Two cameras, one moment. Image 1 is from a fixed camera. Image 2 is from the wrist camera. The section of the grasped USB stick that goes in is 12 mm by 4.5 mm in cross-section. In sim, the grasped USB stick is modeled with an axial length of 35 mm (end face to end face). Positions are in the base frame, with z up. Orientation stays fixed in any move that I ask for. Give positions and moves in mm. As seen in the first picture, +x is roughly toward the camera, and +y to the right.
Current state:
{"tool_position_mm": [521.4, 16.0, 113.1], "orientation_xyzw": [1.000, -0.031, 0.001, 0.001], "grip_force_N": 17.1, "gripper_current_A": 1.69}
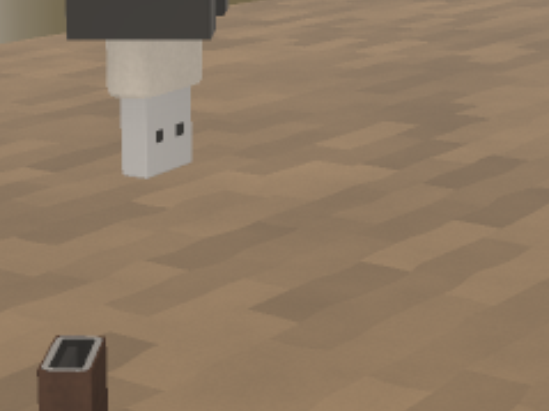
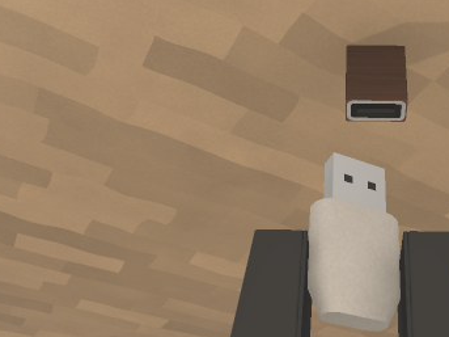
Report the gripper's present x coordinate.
521.4 mm

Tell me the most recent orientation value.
[1.000, -0.031, 0.001, 0.001]

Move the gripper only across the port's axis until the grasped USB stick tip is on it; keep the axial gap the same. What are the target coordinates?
[525.8, 3.0, 113.1]

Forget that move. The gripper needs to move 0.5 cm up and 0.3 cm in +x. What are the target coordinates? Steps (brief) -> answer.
Now at [521.4, 16.0, 113.1]
Move by [3.0, 0.0, 5.0]
x: 521.4 + 3.0 = 524.4
y: 16.0 + 0.0 = 16.0
z: 113.1 + 5.0 = 118.1
So: [524.4, 16.0, 118.1]
